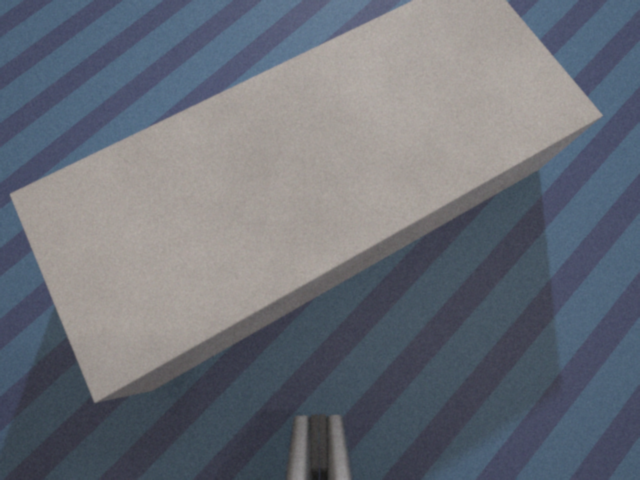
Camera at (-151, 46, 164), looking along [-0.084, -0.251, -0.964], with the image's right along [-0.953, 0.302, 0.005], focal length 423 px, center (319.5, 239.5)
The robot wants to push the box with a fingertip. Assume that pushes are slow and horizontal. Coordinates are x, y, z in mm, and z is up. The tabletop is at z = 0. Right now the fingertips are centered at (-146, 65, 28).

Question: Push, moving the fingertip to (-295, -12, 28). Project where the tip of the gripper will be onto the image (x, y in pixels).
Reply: (638, 81)

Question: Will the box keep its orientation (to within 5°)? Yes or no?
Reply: Yes

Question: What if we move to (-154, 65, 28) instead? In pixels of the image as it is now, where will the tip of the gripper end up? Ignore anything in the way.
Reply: (343, 414)

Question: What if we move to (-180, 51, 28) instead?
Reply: (409, 341)

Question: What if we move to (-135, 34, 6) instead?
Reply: (265, 336)
